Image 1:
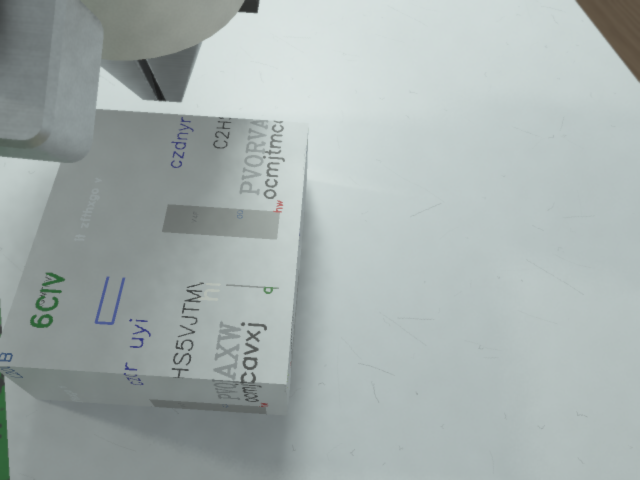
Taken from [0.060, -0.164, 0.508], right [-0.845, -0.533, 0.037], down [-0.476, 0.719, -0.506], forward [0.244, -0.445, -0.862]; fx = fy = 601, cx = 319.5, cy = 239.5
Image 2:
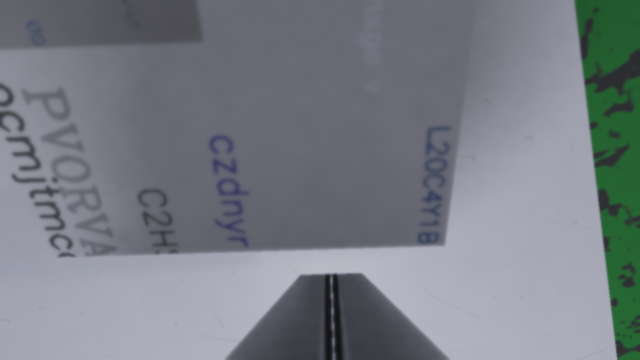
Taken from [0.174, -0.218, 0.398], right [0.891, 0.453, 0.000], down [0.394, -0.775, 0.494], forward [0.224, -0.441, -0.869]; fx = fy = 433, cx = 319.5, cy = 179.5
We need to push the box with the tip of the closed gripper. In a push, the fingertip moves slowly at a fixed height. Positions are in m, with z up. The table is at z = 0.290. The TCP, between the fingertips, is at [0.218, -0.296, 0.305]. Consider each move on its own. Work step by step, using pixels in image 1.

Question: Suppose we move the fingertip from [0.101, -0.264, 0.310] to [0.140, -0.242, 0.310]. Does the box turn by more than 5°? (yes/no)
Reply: Center of mass: [178, 254]
Path: [351, 264] to [230, 256]
The line of the push goes through the center of mass.
That leaves almost no lever to turn it.
Answer: no

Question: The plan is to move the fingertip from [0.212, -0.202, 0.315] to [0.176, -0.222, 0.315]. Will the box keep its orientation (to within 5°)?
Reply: Center of mass: [178, 254]
Path: [5, 235] to [119, 243]
The line of the push goes through the center of mass.
That leaves almost no lever to turn it.
Answer: Yes
